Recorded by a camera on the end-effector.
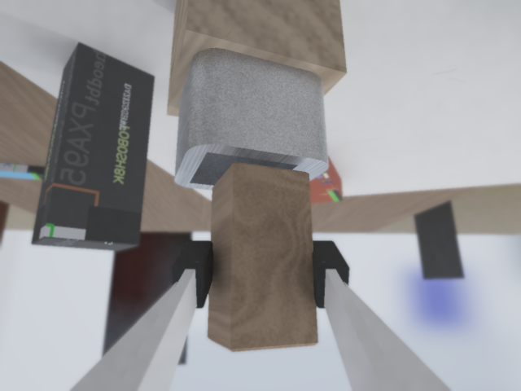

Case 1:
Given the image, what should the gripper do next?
Shift the held block 5.9 mm left and 2.8 mm away from the camera. Then push it straight in.
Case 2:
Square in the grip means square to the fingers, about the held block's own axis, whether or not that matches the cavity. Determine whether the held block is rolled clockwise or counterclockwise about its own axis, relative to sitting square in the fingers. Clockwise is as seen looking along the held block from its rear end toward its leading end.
clockwise
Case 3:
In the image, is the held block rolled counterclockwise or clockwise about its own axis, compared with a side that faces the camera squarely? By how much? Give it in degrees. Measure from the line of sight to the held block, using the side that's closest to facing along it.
21.6° clockwise
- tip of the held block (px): (257, 178)
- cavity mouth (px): (240, 174)
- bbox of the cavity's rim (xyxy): [189, 152, 298, 190]
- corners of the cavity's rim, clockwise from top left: (207, 152), (298, 165), (263, 190), (189, 182)
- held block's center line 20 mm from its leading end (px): (258, 240)
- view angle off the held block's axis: 70.7°
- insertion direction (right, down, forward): [-0.01, -0.96, 0.28]
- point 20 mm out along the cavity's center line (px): (239, 233)
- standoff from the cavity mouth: 2.4 mm
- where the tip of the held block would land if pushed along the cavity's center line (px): (257, 171)
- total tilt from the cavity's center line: 0.0°
